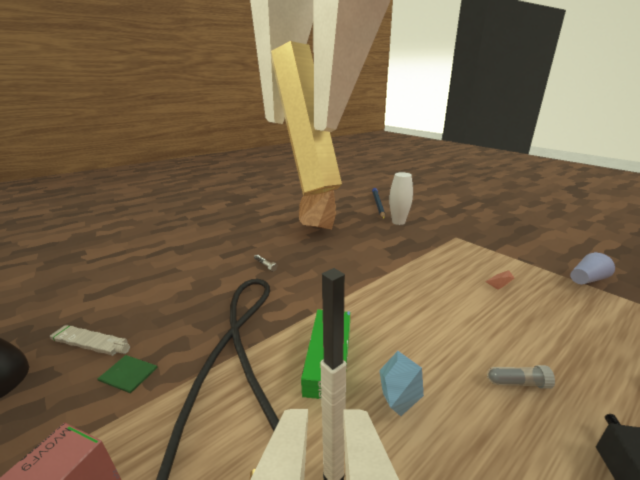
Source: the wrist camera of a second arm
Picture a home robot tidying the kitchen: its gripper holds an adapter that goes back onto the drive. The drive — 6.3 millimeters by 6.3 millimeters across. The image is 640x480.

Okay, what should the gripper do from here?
Tilt the adapter's tail end 12.7 degrees to the right and 26.0 degrees nearer to the camera, pivoting on its lower end. Move the adapter 3.6 mm to the right and 2.6 mm nearer to the camera. Then guide it straight on.
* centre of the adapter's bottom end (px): x=322, y=190
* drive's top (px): x=333, y=274
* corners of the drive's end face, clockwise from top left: x=321, y=273, x=333, y=267, x=345, y=274, x=332, y=280
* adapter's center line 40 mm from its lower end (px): x=294, y=73
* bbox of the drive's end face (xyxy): [321, 267, 345, 280]
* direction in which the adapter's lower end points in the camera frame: [0.23, 0.97, 0.01]
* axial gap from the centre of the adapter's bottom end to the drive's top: 31.2 mm
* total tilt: 28.7 degrees
